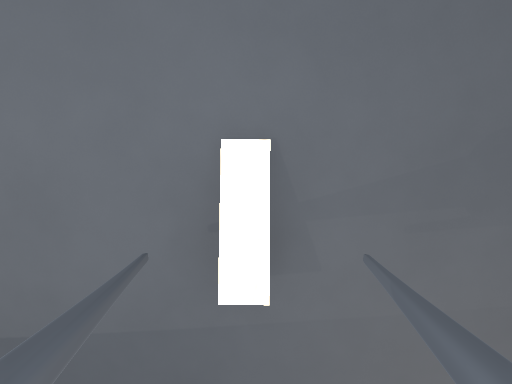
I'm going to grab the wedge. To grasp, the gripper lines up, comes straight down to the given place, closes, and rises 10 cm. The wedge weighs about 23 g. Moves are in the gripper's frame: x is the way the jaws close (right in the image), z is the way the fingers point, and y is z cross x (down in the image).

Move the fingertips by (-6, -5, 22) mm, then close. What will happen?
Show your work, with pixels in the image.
Open fingertips: (151, 231) and (339, 232)
Their height above the table: 5 mm
Way in: clear.
The fingers overlap it by 15 mm from their tips.
Width at the pads: 26 mm
Once gripped, the pads press on it head-on.
Weight: about 23 g
Center of mass: (245, 236), 1 mm horizontally from the middle of where it's gripped
The pads can hold that.
Answer: It's held firmly, and lifts cleanly.
